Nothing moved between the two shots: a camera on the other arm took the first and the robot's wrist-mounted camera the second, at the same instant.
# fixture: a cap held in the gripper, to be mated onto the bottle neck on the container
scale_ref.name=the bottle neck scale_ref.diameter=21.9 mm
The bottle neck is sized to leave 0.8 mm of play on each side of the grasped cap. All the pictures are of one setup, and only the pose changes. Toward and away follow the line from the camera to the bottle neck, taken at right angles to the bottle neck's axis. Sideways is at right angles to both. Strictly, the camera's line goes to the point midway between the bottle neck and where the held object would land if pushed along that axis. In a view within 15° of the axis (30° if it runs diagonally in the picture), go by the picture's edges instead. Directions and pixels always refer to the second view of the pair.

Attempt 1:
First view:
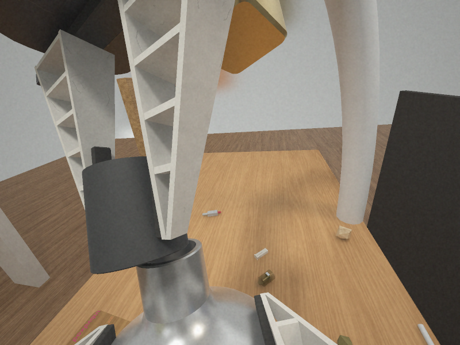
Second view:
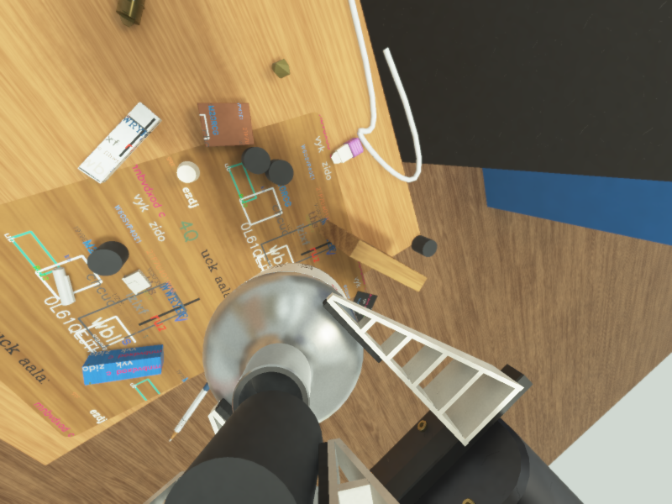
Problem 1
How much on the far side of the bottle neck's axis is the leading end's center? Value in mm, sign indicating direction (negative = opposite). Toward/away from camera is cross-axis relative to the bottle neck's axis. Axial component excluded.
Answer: 8.6
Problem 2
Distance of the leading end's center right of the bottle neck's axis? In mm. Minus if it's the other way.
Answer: 3.2
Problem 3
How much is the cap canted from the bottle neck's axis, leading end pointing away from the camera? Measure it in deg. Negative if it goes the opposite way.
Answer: 3
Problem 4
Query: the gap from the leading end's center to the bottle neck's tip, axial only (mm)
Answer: 2.3

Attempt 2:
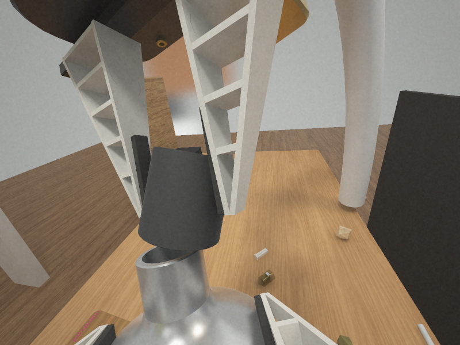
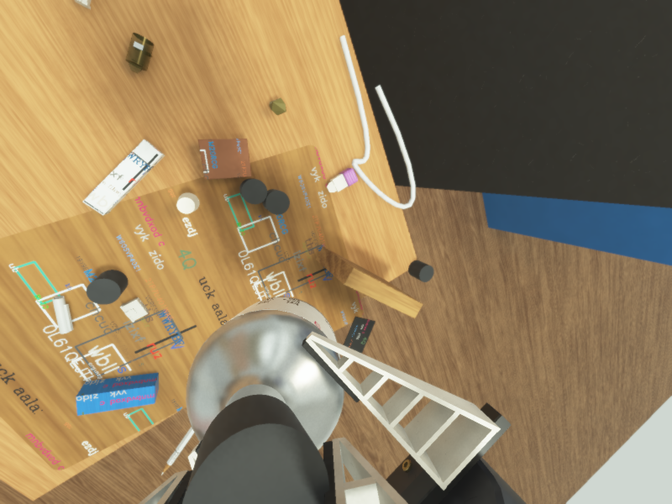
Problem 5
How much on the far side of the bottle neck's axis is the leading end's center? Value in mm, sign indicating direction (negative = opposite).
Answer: -4.0
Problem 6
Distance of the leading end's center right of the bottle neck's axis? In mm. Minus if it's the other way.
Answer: 2.4
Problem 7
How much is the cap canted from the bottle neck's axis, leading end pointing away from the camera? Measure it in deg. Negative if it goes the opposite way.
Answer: 18
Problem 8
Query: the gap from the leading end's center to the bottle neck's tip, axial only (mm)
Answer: 5.1

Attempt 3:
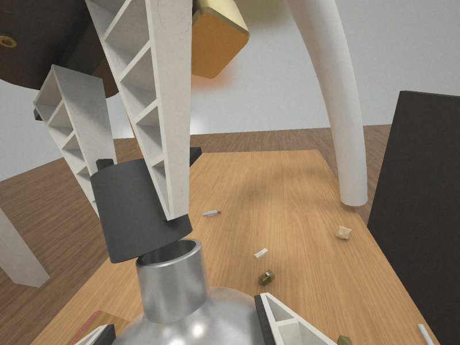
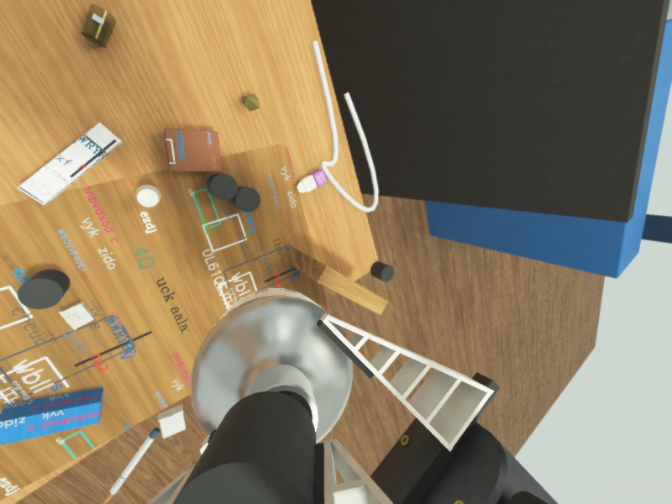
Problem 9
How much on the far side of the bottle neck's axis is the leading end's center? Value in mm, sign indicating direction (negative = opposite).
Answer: 2.6
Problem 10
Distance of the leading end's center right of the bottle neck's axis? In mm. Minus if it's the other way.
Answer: -4.3
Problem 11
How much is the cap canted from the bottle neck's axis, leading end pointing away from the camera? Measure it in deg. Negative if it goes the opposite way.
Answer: -1
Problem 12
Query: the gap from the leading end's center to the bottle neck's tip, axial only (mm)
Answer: 2.6
